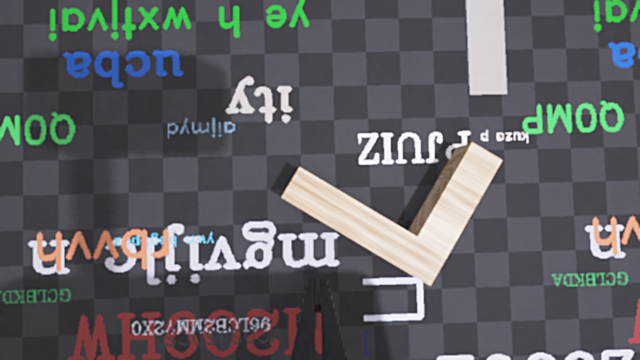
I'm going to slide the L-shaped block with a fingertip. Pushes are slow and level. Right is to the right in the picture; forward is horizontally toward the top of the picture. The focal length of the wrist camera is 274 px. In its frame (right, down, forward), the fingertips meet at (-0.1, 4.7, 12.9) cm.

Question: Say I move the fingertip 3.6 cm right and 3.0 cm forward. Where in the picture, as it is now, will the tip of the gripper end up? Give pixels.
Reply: (394, 217)

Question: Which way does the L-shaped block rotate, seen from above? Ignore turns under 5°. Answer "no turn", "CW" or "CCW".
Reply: no turn
